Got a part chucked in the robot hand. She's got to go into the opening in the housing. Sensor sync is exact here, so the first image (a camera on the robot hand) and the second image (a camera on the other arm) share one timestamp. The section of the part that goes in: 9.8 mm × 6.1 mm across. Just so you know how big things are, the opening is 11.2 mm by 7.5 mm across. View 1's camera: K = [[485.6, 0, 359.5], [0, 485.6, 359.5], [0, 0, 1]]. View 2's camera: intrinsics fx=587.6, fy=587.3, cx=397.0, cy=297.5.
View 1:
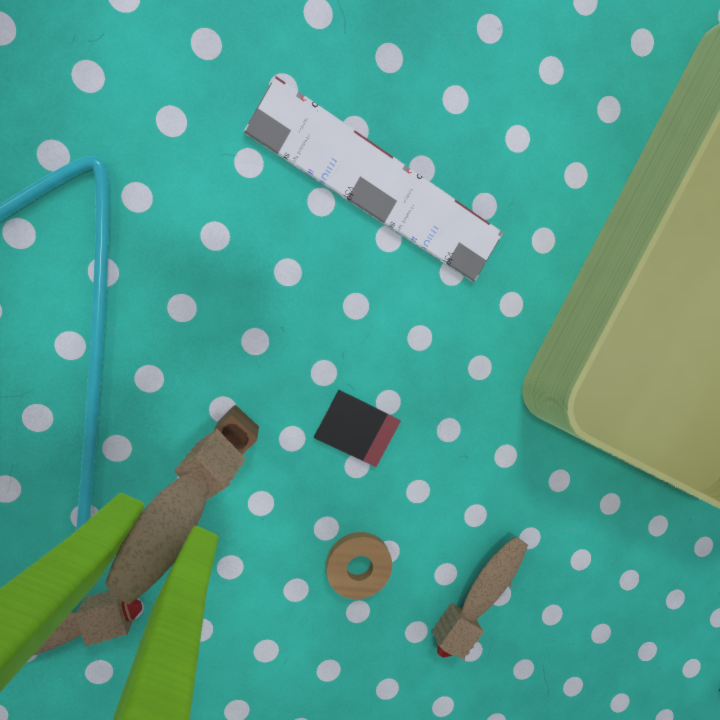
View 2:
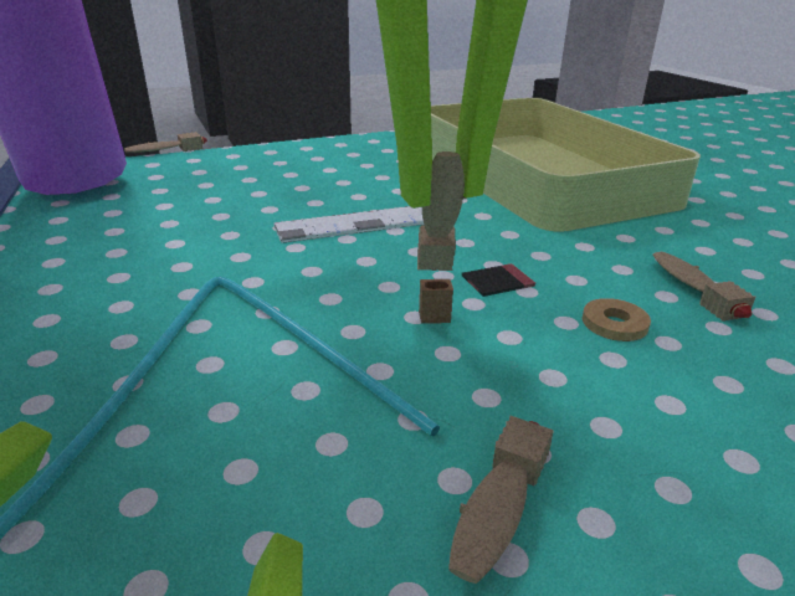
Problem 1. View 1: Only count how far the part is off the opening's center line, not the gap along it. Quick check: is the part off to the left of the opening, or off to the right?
It's off to the left.
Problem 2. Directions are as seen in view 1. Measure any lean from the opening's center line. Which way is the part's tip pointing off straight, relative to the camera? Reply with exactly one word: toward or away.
toward
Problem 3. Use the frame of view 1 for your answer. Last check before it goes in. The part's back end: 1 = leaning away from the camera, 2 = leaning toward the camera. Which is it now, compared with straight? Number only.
1
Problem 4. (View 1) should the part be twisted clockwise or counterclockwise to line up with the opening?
counterclockwise
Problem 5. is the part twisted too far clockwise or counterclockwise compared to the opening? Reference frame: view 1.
clockwise
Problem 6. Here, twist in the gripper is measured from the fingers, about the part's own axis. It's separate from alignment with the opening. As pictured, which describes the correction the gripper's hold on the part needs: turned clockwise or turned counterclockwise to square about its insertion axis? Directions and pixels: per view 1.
It needs to be turned counterclockwise.
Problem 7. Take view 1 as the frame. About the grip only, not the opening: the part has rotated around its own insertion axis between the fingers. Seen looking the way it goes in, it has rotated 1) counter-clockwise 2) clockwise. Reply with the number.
2
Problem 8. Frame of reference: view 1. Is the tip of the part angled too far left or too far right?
Too far right
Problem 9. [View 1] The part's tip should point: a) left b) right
a
